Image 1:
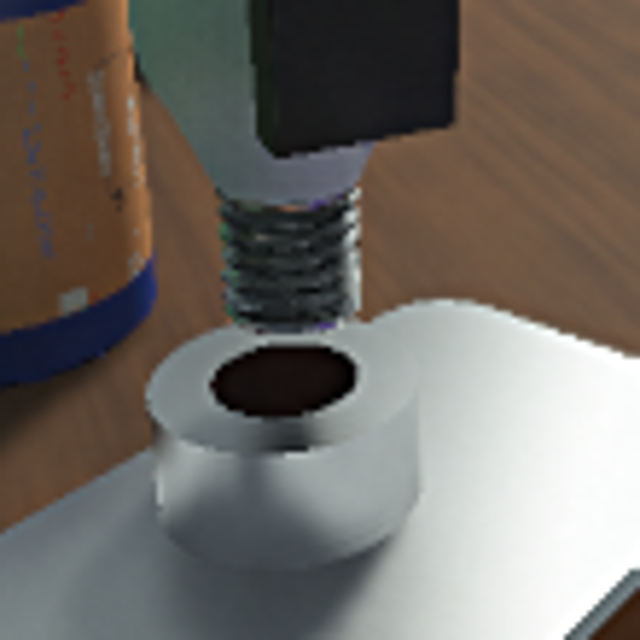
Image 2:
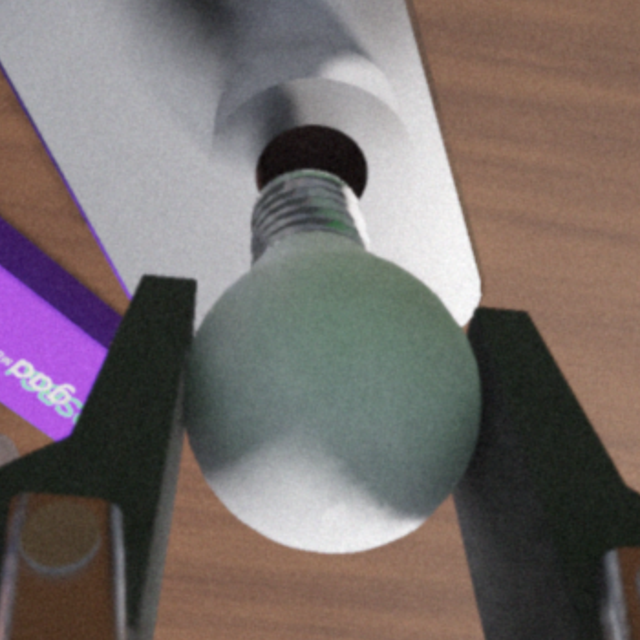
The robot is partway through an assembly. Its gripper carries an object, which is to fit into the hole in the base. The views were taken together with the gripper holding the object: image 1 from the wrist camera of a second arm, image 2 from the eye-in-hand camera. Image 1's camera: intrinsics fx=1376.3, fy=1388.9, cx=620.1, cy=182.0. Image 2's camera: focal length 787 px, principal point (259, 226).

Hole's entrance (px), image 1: (285, 378)
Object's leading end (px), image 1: (293, 307)
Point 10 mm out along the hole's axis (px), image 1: (279, 293)
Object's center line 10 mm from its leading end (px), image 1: (289, 216)
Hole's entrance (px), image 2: (311, 176)
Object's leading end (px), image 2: (304, 215)
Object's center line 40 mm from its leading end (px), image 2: (340, 477)
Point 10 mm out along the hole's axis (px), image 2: (315, 215)
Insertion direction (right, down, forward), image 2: [0.01, -0.53, 0.85]
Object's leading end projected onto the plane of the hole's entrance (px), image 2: (302, 182)
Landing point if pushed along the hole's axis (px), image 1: (298, 381)
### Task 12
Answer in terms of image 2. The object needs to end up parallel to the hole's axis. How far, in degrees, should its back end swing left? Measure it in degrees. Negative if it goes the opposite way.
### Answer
2
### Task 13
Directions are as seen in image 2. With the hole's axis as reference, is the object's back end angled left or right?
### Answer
Right
